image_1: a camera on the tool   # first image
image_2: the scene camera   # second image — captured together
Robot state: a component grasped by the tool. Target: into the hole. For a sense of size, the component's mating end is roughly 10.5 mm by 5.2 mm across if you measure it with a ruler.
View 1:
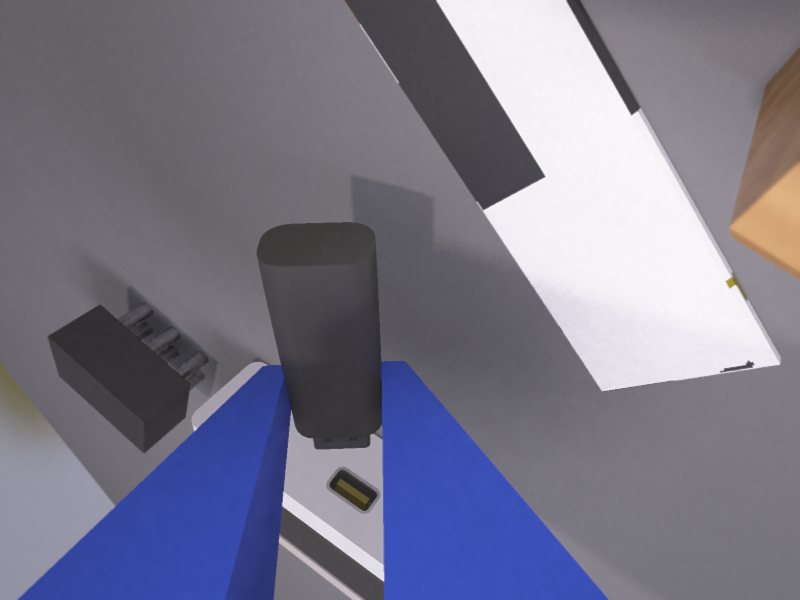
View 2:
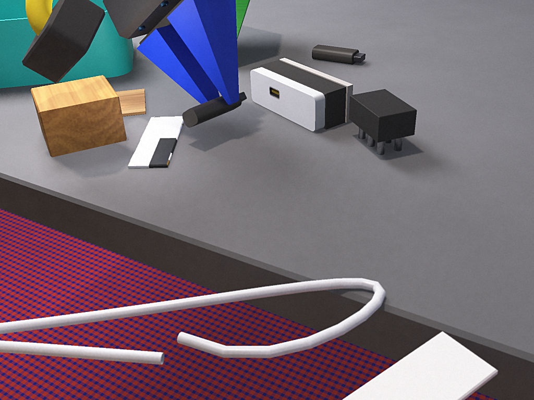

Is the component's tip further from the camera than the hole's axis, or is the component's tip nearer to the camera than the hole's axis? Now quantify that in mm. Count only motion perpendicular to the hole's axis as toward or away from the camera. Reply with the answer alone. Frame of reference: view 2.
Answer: 3 mm nearer
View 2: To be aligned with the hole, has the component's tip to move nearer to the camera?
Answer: No
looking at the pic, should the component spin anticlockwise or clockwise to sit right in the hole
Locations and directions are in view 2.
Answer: clockwise
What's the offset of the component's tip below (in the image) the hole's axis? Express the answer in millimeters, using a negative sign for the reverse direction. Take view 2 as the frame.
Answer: -4
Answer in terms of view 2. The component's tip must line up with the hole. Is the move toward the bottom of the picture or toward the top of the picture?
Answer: Down
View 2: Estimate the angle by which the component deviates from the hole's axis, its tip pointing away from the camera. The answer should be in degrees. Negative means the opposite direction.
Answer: 9
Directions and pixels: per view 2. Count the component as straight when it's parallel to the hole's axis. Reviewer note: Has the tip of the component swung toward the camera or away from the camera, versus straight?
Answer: The tip has swung 9° away from the camera.
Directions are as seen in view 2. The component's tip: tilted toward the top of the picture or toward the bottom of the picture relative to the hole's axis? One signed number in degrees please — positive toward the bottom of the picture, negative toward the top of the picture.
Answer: -4
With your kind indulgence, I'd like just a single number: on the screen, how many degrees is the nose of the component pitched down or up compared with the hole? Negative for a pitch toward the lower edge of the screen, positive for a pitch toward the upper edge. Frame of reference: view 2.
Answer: +4°
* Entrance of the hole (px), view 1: [353, 489]
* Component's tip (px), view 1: [342, 437]
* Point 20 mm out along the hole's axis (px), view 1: [360, 446]
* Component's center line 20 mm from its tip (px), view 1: [333, 365]
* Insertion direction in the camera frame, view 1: [-0.14, 0.70, 0.70]
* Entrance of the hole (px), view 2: [274, 92]
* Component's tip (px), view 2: [241, 97]
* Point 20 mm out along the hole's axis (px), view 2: [250, 100]
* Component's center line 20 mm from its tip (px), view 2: [219, 106]
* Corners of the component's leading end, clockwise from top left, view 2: [235, 96], [244, 91], [247, 98], [239, 103]
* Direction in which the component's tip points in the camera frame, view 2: [0.70, -0.40, 0.60]
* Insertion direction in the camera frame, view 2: [0.81, -0.34, 0.48]
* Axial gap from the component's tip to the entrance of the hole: 28 mm
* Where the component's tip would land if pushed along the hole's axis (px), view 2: [275, 86]
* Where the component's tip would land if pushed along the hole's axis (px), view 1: [335, 502]
